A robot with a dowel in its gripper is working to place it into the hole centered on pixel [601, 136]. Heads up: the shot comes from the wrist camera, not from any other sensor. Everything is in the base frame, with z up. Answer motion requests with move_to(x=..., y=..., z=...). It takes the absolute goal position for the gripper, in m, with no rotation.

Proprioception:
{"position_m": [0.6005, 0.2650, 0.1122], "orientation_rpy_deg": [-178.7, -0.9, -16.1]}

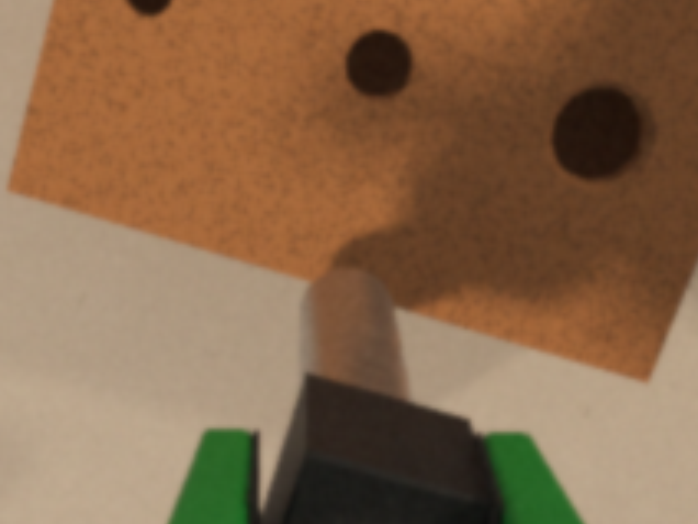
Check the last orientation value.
[-178.7, -0.9, -16.1]

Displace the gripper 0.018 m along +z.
move_to(x=0.6005, y=0.2650, z=0.1302)
